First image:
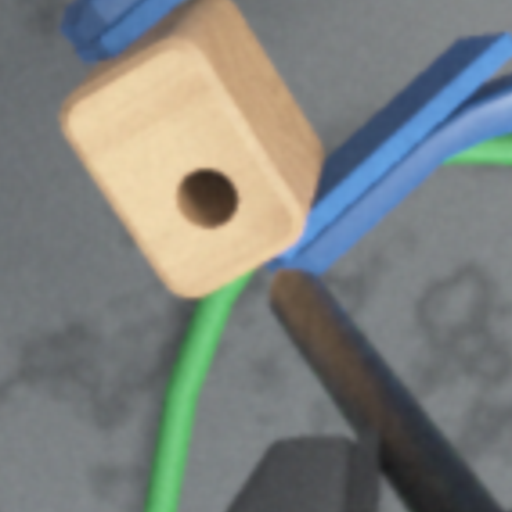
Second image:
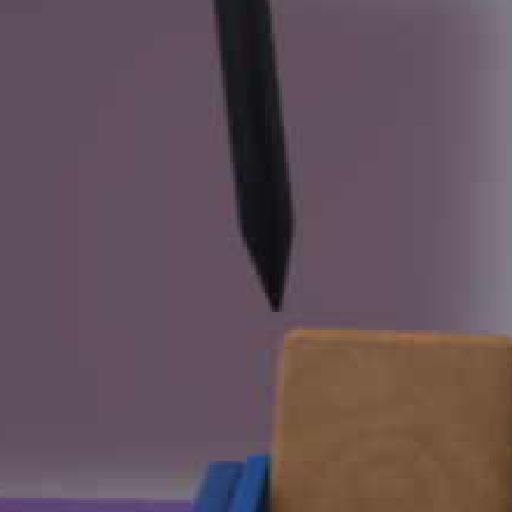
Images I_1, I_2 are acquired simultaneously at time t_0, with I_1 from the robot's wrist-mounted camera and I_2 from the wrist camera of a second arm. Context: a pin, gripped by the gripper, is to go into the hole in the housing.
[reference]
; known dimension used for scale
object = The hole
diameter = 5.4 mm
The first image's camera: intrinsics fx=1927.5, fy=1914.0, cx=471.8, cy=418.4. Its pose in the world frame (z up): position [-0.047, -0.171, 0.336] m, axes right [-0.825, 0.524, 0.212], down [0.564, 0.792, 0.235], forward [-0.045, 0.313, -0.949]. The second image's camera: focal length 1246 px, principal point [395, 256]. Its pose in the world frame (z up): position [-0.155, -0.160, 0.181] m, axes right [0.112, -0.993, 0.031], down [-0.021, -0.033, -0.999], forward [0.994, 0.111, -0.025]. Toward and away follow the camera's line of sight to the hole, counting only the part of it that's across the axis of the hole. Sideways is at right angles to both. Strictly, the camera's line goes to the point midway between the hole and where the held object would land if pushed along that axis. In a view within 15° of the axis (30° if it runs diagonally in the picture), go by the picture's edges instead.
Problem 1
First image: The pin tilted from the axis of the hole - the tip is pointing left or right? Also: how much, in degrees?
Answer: left, 15°

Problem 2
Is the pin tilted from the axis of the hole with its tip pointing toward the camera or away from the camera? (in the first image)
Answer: away

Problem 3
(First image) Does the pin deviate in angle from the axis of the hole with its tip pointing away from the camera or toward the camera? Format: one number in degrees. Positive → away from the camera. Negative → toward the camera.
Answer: 7

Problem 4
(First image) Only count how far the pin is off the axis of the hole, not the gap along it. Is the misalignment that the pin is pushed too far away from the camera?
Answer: Yes

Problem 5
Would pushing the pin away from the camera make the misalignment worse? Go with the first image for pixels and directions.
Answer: Yes
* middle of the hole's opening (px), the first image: [207, 198]
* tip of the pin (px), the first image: [279, 273]
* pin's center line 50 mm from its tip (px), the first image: [440, 491]
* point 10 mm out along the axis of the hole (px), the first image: [191, 230]
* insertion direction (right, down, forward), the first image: [0.00, -0.37, 0.93]
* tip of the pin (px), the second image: [276, 311]
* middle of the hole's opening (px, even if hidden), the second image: [373, 341]
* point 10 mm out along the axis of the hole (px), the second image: [379, 231]
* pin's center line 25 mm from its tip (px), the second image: [244, 26]
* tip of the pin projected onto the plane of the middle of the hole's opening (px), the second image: [275, 333]
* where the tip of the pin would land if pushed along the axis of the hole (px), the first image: [281, 266]

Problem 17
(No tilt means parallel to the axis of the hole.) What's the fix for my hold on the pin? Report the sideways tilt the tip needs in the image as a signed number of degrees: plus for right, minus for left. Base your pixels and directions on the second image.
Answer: -11°

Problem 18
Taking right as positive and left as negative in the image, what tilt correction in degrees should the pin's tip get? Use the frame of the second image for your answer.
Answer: -11°
